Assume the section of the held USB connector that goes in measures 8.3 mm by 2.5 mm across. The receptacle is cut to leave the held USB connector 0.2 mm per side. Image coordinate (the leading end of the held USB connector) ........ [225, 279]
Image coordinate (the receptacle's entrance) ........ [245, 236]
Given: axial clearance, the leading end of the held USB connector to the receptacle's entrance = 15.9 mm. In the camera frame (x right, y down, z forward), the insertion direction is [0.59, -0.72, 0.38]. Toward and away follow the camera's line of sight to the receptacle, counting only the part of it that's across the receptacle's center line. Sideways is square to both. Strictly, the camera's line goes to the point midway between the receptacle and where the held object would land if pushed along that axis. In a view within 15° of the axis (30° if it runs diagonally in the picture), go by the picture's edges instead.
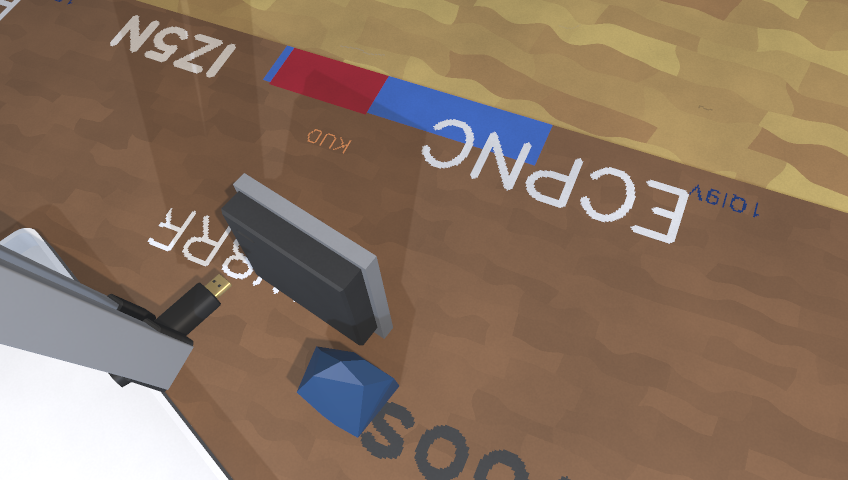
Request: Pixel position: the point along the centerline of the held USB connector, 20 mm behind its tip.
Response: [180, 319]
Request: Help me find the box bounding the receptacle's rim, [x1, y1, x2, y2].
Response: [236, 229, 254, 243]
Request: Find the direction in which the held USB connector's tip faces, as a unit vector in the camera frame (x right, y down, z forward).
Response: [0.68, -0.66, 0.33]
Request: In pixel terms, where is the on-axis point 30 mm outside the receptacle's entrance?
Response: [185, 299]
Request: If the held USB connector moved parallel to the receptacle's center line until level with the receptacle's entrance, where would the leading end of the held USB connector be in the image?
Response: [256, 246]
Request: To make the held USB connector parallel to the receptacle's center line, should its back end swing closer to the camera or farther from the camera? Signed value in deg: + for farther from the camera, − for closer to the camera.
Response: -3.9
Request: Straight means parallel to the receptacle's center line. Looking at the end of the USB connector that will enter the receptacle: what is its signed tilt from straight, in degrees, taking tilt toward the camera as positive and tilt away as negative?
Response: 3.9°
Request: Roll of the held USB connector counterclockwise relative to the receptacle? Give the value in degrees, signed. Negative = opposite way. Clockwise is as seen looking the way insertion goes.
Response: 19.2
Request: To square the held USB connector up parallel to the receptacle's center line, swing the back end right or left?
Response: right
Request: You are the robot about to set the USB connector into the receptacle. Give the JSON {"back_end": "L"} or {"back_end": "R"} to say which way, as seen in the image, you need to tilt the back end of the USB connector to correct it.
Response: {"back_end": "R"}
